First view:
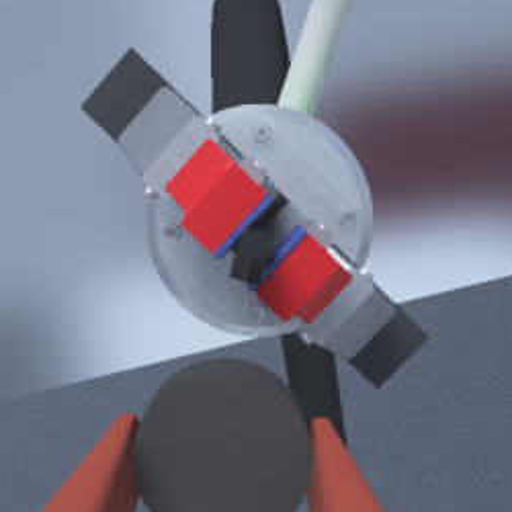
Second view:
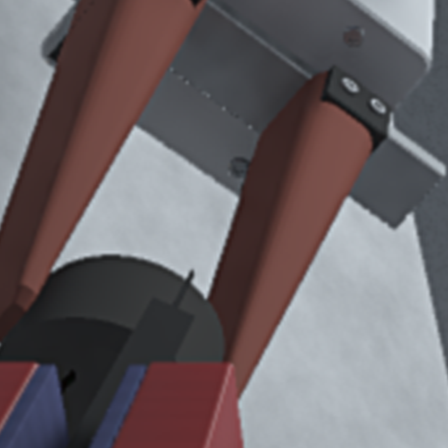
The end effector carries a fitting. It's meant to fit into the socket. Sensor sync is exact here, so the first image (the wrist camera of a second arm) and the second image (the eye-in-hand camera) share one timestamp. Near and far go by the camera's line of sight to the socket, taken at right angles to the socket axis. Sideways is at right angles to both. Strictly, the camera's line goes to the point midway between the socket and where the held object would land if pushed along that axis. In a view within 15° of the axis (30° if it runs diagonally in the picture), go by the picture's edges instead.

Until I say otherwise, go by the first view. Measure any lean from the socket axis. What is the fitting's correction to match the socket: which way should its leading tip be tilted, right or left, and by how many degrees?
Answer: Right, 3 degrees
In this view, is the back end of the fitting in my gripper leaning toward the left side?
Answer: No
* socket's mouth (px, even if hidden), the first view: (254, 421)
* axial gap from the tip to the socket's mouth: 2 mm
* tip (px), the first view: (244, 270)
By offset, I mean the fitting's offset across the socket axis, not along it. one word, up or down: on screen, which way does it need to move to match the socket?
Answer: down
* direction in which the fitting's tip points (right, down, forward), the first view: [-0.08, 0.30, -0.95]
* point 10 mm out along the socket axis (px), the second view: (35, 439)
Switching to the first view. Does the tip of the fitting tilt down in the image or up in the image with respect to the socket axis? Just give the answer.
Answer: down
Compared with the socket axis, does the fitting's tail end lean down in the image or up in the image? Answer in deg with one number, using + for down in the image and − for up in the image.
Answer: -3
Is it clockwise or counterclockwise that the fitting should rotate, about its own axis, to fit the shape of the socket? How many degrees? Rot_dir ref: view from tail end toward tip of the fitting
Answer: clockwise, 14 deg
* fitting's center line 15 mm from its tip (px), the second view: (148, 355)
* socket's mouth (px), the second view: (65, 383)
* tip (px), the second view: (187, 282)
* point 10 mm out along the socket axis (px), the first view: (254, 408)
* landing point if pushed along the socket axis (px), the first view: (244, 271)
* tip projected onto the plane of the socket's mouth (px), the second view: (192, 273)
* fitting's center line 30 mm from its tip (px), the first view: (255, 249)
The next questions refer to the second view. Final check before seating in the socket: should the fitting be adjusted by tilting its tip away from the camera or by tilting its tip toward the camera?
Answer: It should be adjusted by tilting its tip 4° toward the camera.
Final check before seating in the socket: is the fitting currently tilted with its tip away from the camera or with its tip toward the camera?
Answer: It is tilted with its tip 4° away from the camera.
